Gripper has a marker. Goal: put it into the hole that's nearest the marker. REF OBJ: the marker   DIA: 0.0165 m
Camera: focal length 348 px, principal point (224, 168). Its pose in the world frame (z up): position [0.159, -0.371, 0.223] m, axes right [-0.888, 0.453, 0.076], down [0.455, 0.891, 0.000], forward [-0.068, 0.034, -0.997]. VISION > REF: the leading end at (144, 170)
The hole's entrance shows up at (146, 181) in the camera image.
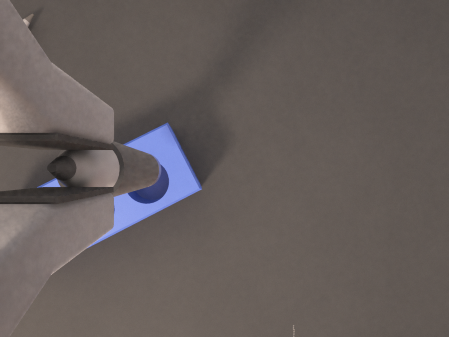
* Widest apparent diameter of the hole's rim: 45 px
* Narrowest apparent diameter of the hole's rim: 44 px
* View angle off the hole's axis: 8.5°
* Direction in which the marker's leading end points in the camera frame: [-0.07, 0.01, 1.00]
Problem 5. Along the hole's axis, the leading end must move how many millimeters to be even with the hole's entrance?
Can't tell exactly when looking along the axis: roughly 16 to 36 mm. A look from the side would help.
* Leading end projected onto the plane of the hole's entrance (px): (150, 169)
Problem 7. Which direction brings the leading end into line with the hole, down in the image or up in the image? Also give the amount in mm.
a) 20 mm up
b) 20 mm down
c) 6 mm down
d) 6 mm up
c
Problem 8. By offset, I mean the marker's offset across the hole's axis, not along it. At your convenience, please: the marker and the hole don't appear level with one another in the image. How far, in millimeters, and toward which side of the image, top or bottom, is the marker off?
Toward the top, 6 mm
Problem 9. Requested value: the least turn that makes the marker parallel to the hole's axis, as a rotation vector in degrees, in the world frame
[-1, 0, 0]
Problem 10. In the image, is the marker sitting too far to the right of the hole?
Yes
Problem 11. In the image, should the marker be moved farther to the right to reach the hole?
No
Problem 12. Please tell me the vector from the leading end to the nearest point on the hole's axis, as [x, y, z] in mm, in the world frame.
[4.8, 4.7, 0.0]
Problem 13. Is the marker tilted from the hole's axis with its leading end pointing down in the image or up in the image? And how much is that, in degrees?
0.5° down
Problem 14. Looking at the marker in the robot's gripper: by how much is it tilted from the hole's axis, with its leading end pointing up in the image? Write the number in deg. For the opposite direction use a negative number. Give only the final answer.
-0.5
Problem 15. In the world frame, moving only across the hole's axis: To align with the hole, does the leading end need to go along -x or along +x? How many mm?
5 mm +x
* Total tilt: 0.6°
